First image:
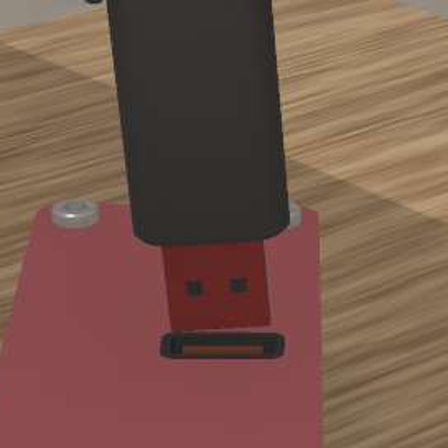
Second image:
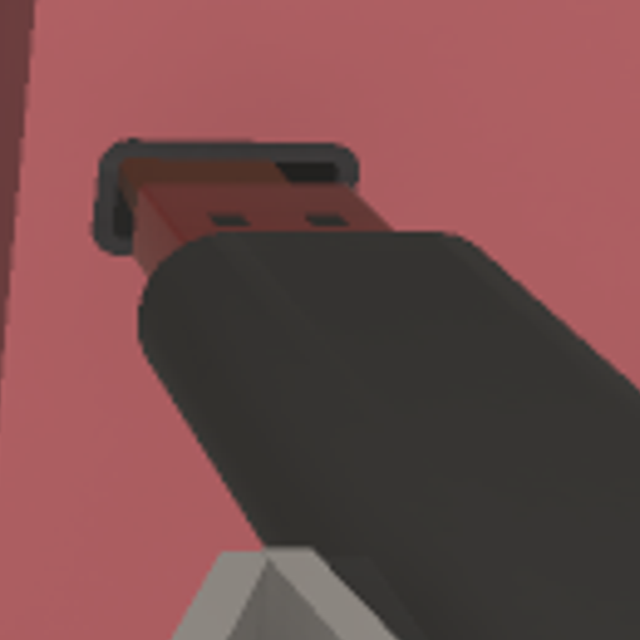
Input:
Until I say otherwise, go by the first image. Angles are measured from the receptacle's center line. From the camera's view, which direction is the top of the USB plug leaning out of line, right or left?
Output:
Left
